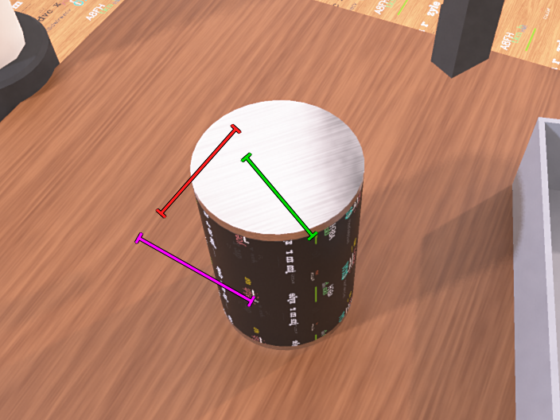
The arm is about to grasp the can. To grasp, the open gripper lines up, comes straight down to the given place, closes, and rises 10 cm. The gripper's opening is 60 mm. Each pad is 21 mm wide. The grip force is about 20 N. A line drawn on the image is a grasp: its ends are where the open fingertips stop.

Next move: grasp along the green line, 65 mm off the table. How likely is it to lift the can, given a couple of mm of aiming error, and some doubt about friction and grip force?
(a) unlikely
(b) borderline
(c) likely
a
